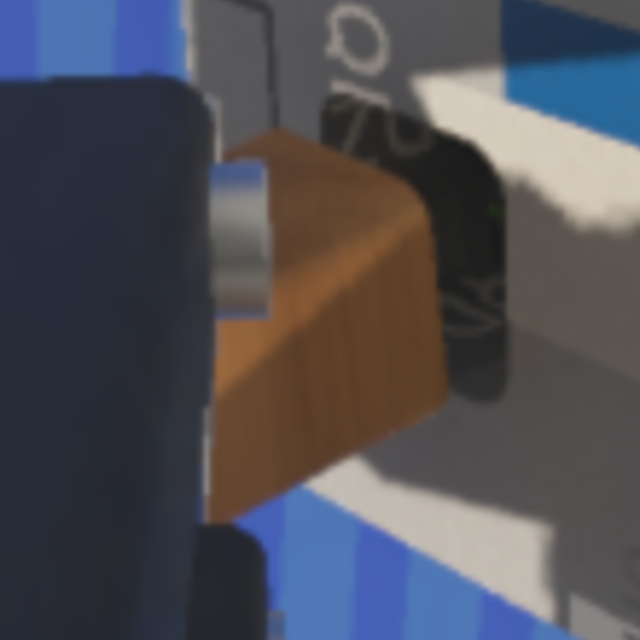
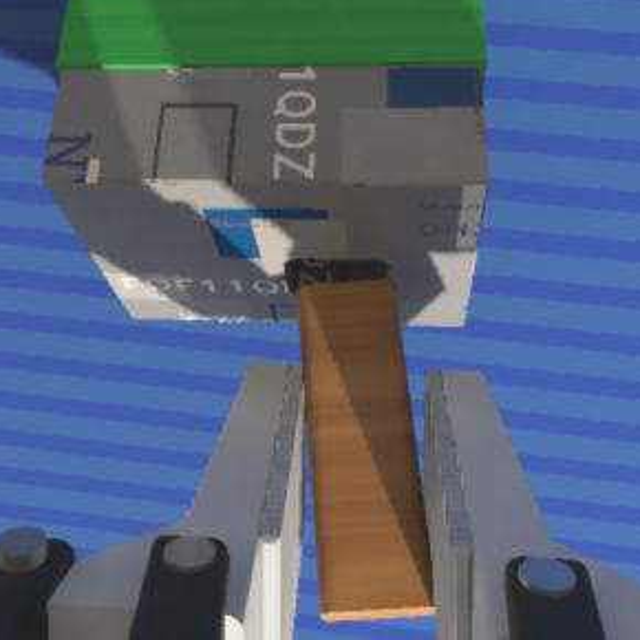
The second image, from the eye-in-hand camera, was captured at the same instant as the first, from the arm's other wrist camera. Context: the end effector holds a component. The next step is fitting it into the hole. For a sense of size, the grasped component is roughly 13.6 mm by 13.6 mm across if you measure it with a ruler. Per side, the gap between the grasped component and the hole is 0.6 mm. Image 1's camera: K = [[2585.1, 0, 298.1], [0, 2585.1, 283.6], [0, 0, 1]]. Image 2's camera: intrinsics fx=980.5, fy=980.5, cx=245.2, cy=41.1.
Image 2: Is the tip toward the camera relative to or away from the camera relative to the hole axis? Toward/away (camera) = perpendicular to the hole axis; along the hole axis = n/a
away
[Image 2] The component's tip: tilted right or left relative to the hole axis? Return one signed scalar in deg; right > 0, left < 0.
-6
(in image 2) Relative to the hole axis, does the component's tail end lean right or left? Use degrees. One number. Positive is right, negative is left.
6
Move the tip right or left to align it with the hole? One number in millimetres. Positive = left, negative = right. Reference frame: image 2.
1
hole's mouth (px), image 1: (411, 247)
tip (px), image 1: (355, 268)
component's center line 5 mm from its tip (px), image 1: (281, 304)
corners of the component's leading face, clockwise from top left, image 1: (261, 117), (427, 191), (452, 422), (291, 336)
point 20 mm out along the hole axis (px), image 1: (97, 363)
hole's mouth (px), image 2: (337, 278)
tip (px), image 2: (346, 299)
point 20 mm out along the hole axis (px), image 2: (335, 426)
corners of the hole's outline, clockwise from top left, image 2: (280, 258), (390, 260), (390, 298), (290, 296)
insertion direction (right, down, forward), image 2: [0.07, -0.83, 0.56]
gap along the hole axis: 2 mm
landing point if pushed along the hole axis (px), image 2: (346, 284)
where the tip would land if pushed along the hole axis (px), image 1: (387, 256)
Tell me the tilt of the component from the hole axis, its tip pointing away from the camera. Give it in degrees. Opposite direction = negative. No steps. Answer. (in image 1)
-4
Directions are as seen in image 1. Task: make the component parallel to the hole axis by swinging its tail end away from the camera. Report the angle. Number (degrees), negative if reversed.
-4
